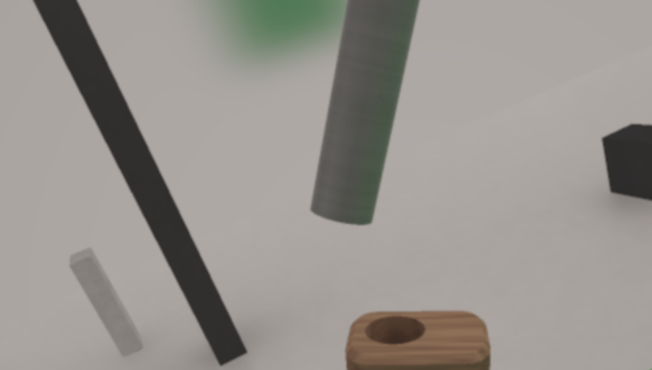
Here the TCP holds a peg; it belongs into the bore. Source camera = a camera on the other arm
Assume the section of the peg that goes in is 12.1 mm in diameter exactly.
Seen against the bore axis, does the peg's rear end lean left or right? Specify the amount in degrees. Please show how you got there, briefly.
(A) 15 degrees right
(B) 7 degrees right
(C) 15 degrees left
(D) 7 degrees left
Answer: Leading end at [341, 214]
30 mm back along its center line: [373, 50]
If it were straight, that would be at [329, 46]
The difference has a component of 43.9 px right
At about 5.79 px/mm, that's 43.9 / 5.79 = 7.6 mm
Its rear end leans asin(7.6 / 30) = 15° that way, so its leading end points left
Final answer: A

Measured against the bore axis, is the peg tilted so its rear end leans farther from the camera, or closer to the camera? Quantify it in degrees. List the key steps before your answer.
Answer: If it were straight, the peg would be seen about 73° from end-on
It's seen about 76° from end-on
Its rear end leans 76 - 73 = 3° farther from the camera, so its leading end points closer to the camera
Final answer: farther, 3 degrees

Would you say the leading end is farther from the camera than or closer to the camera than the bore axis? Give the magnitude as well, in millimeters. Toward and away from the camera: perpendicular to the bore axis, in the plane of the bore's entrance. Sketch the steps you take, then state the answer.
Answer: Leading end at [341, 214], bore at [395, 329]
Gap along the axis ≈ 24.5 mm
Pushed straight in, it lands at [349, 328]
Its miss has a component of 3.6 px farther from the camera
Scale that way ≈ 2.26 px/mm
Offset = 3.6 / 2.26 = 1.6 mm
Final answer: farther, 1.6 mm
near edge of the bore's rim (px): [396, 344]
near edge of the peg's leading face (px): [341, 222]
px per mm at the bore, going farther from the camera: 2.3
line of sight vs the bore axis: 62 degrees
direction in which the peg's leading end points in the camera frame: [-0.23, 0.92, 0.33]
